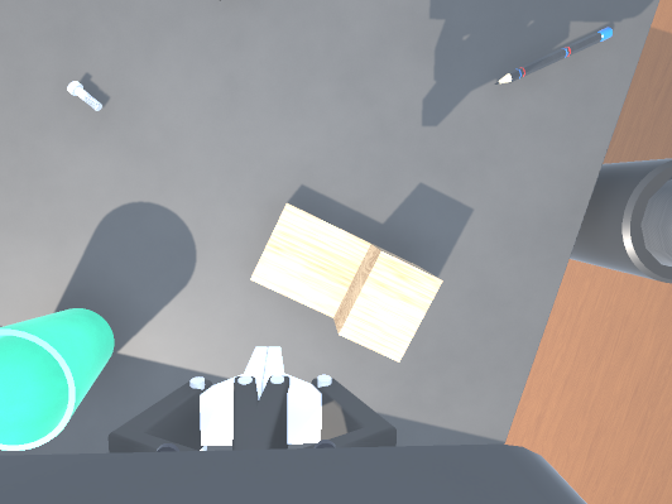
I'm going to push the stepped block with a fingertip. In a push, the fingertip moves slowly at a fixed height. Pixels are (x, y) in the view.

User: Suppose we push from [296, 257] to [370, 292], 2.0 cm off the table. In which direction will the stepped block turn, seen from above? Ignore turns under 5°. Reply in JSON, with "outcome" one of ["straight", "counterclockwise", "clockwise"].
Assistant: {"outcome": "straight"}
